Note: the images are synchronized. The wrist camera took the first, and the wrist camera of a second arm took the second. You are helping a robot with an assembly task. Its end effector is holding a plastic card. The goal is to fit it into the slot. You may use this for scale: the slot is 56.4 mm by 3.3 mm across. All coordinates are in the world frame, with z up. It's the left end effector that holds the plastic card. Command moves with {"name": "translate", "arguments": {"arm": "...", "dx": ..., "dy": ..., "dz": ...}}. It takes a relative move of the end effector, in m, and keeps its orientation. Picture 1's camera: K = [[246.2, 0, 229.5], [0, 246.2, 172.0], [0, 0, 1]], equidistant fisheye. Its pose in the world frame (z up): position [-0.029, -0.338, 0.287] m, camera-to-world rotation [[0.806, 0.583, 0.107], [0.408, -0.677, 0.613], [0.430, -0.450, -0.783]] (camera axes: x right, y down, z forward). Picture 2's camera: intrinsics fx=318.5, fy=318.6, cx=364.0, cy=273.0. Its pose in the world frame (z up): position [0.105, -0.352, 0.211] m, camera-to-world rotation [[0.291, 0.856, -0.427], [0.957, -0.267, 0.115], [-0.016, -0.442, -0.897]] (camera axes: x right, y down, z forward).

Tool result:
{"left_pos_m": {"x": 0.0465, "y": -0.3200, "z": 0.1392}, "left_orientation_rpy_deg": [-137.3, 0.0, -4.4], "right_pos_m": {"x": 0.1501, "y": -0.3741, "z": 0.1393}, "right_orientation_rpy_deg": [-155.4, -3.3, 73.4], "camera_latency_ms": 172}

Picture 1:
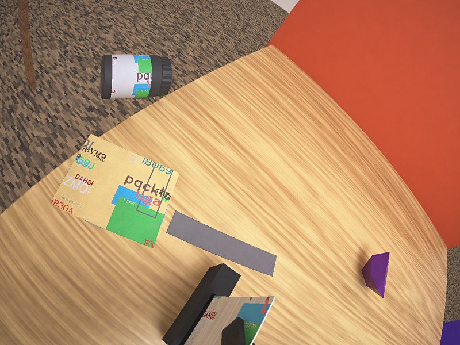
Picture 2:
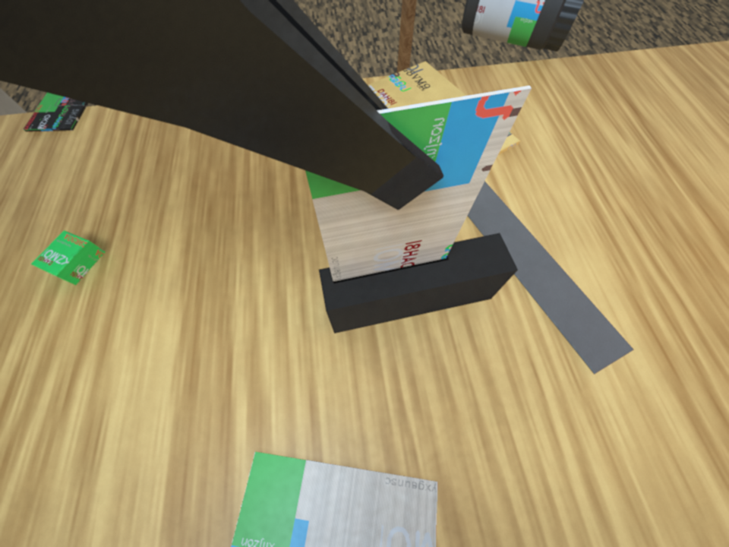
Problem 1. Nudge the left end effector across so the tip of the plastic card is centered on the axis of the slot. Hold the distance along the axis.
{"name": "translate", "arguments": {"arm": "left", "dx": -0.0013, "dy": 0.0012, "dz": 0.0000}}

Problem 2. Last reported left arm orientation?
[-137.3, 0.0, -4.4]
